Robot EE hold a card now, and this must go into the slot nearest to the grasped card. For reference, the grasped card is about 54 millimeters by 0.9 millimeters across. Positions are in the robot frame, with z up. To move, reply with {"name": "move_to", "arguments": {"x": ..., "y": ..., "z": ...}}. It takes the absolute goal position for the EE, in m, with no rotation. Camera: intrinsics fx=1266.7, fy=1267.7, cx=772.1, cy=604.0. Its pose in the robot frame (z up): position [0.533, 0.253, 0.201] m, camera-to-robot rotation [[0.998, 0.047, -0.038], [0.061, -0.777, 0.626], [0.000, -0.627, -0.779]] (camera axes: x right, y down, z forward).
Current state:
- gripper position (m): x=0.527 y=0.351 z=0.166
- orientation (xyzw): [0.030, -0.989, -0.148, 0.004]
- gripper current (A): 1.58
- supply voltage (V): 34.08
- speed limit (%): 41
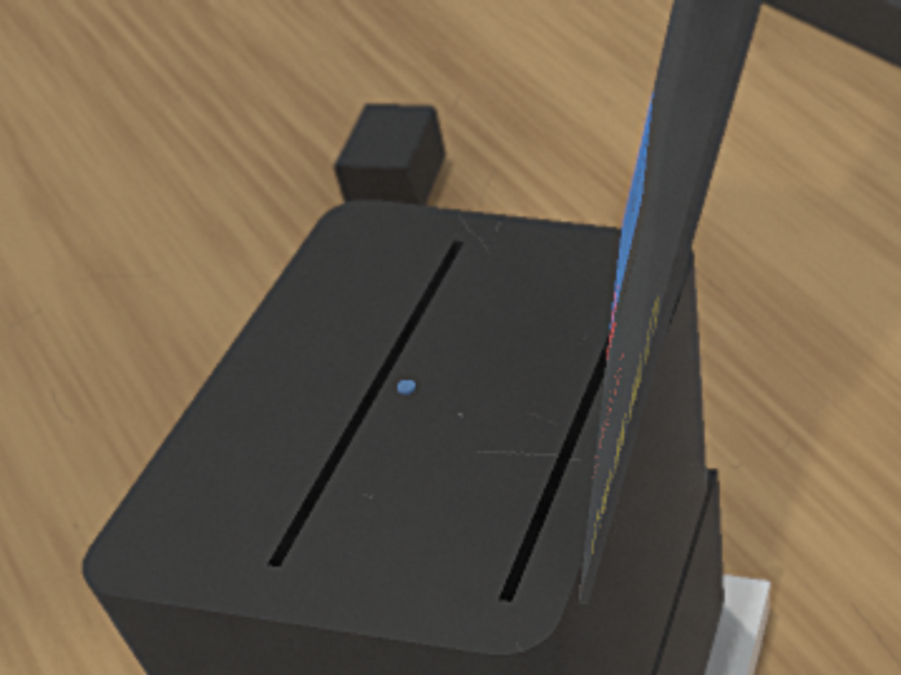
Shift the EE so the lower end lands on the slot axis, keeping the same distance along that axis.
{"name": "move_to", "arguments": {"x": 0.524, "y": 0.351, "z": 0.166}}
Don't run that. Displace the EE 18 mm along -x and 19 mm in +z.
{"name": "move_to", "arguments": {"x": 0.509, "y": 0.351, "z": 0.185}}
